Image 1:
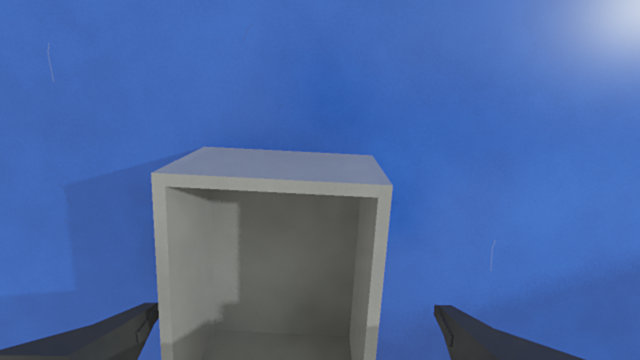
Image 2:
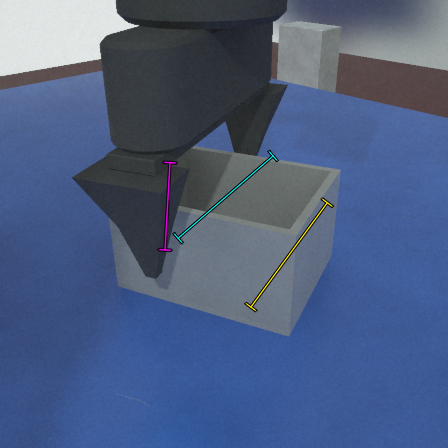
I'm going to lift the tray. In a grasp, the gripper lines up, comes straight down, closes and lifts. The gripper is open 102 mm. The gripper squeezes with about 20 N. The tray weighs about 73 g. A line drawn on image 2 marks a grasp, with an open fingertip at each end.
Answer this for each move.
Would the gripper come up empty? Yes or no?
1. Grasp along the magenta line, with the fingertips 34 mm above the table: Yes
